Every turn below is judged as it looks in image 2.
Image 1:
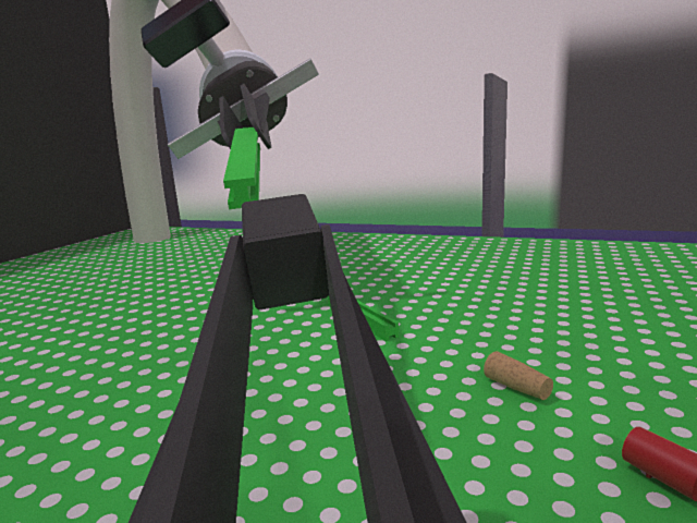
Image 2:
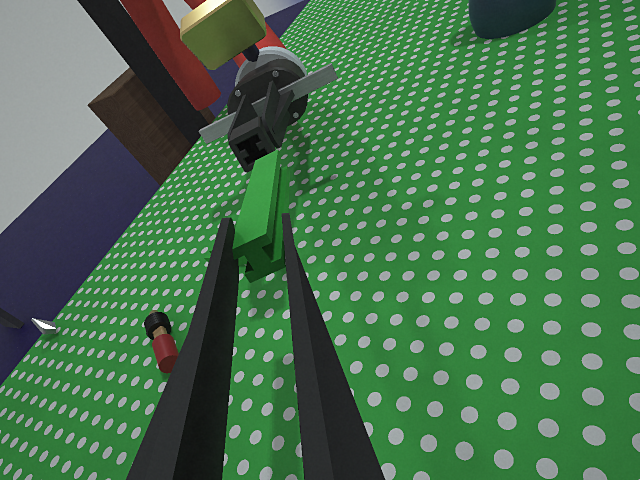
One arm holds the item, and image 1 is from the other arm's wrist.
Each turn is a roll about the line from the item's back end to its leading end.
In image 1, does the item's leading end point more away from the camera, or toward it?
Toward

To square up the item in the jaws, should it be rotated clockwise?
Yes
